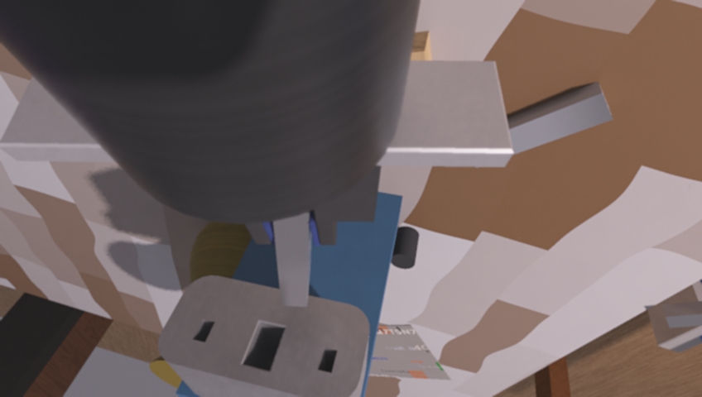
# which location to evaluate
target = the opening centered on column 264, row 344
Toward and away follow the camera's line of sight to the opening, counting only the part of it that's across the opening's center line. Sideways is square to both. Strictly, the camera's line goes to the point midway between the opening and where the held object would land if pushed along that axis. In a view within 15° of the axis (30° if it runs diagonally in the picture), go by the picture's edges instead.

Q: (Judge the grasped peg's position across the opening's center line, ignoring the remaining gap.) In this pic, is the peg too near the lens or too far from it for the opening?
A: Too far
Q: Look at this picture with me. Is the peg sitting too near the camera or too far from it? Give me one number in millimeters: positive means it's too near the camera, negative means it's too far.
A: -11.0 mm
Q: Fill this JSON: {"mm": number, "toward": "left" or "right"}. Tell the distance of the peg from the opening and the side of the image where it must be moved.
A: {"mm": 18.9, "toward": "left"}
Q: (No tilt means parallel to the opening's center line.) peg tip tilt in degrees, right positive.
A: -3
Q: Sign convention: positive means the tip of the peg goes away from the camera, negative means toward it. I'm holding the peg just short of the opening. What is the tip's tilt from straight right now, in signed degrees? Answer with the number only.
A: 5
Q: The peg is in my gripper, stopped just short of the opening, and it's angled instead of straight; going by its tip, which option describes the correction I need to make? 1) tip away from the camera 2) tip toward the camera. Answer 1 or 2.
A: 2
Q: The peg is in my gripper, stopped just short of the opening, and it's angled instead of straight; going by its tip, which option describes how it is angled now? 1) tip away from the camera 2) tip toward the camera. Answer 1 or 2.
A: 1
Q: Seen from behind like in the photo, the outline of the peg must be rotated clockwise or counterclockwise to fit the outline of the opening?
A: clockwise
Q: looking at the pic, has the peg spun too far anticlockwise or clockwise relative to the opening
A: anticlockwise
